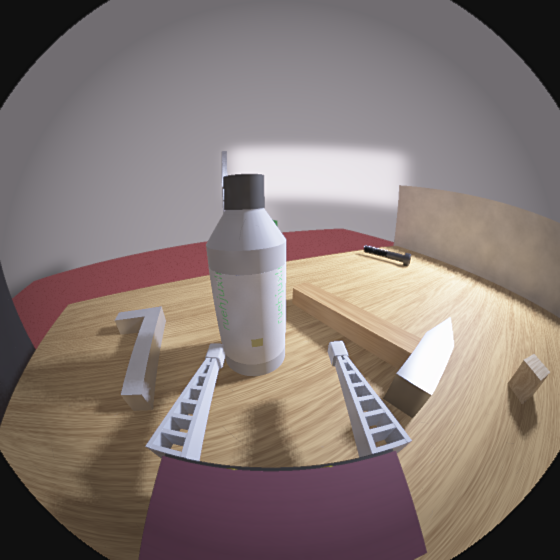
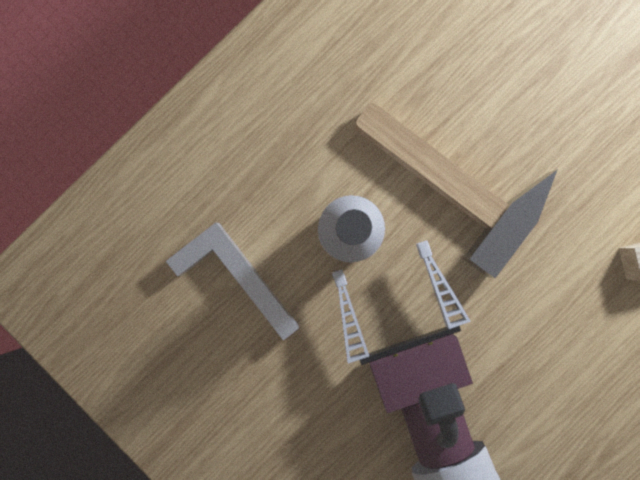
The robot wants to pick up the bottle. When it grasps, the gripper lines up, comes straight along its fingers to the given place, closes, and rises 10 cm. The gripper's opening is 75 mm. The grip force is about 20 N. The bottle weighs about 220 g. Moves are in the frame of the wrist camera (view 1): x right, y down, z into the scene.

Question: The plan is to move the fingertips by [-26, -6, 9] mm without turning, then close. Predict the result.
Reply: It slips out as the fingers close.
